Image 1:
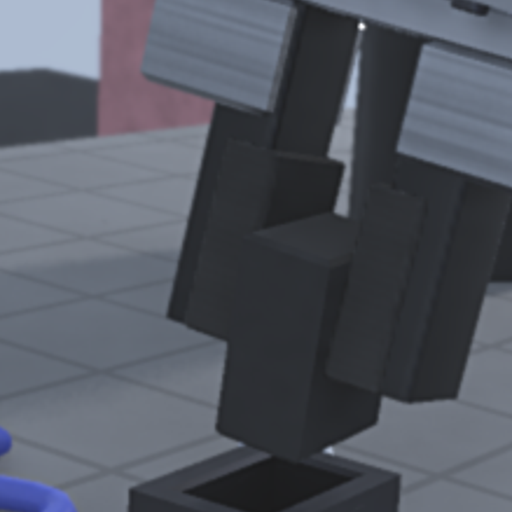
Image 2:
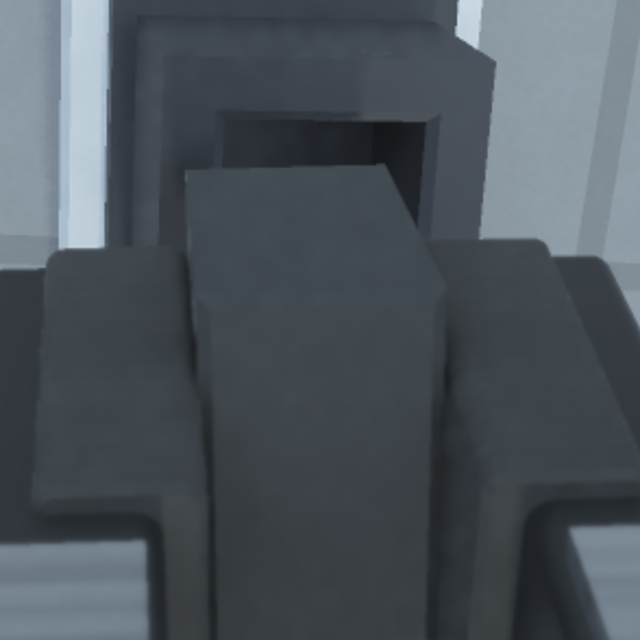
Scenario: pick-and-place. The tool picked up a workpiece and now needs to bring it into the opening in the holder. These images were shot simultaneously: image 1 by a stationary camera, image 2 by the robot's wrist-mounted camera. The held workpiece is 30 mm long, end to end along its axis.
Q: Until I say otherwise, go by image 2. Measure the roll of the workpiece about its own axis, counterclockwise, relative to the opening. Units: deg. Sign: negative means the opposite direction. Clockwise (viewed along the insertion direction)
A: 4

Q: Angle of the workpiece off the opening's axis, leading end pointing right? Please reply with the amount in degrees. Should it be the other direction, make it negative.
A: 6

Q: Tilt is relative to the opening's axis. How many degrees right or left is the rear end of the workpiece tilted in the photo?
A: 6° left.

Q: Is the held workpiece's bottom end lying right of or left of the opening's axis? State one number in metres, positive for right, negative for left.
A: -0.0042
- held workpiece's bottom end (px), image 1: x=297, y=432
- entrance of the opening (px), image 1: x=269, y=481
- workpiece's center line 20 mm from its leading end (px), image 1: x=318, y=303
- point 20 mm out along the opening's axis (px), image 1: x=276, y=351
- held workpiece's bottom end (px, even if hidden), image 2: x=285, y=316
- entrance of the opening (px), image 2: x=318, y=277
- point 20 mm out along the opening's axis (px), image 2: x=377, y=364
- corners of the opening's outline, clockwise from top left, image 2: x=225, y=121, x=429, y=124, x=404, y=420, x=212, y=423
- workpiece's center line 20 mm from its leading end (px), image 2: x=307, y=417
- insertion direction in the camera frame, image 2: [-0.16, -0.37, 0.92]
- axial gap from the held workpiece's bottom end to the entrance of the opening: 0.0086 m
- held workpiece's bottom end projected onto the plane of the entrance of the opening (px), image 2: x=265, y=281
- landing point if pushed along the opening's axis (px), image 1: x=294, y=487

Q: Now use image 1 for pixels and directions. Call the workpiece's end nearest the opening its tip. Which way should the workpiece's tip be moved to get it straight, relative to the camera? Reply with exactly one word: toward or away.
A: toward

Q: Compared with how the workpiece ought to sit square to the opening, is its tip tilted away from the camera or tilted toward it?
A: Away from the camera
